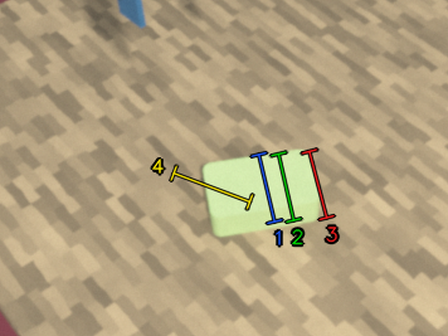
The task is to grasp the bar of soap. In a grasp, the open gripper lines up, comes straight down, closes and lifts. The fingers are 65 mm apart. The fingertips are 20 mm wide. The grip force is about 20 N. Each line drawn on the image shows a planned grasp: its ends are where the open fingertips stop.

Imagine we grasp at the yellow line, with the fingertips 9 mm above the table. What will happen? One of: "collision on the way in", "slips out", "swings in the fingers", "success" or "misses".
collision on the way in
